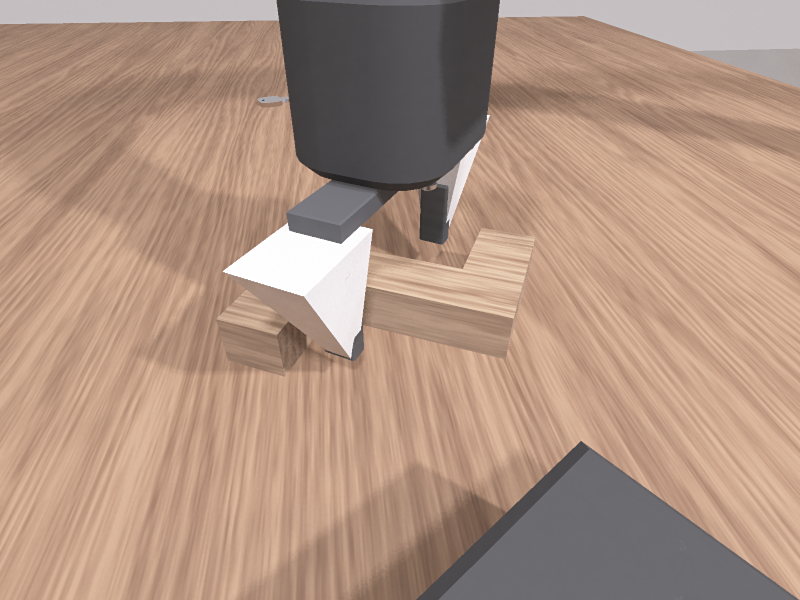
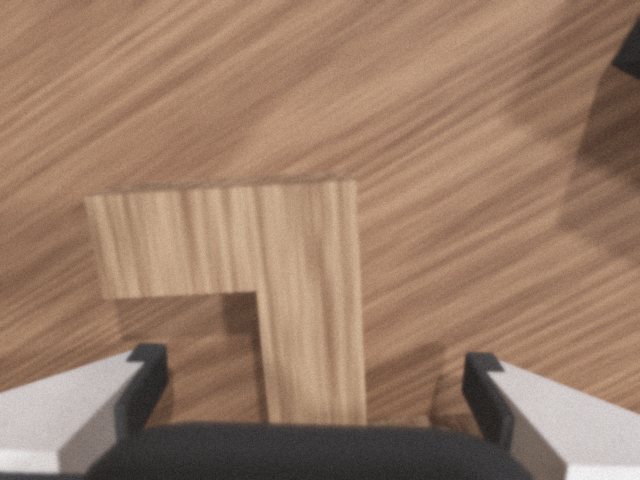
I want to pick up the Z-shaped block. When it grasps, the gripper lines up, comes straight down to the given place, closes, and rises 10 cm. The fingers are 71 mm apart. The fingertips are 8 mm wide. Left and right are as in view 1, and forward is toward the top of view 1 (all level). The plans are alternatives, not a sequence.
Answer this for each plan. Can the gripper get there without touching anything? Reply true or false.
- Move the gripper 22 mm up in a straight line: true
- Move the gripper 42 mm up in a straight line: true
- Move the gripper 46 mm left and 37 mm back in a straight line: false
